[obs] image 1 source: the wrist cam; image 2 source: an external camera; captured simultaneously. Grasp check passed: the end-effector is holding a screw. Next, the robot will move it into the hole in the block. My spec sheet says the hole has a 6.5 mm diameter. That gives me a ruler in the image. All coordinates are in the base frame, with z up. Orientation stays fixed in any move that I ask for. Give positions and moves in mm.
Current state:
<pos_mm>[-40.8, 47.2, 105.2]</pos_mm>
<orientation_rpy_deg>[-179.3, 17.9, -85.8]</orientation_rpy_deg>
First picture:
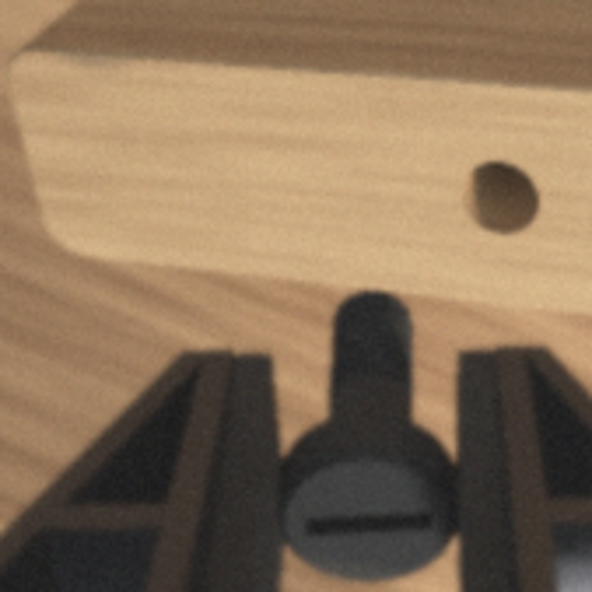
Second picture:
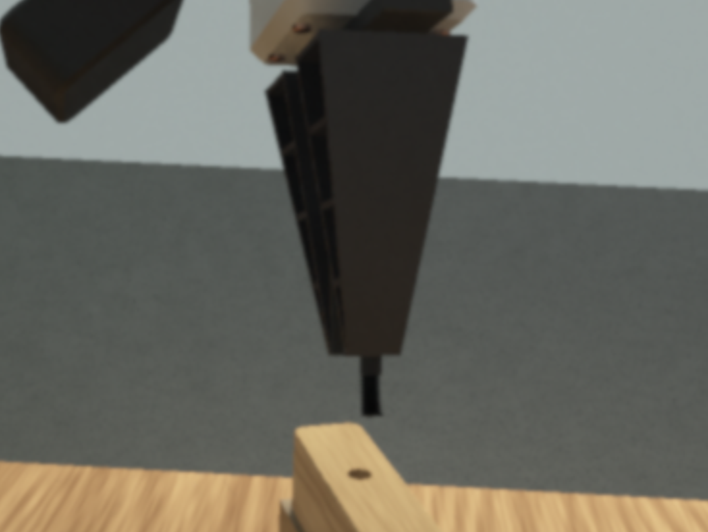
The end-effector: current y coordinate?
47.2 mm
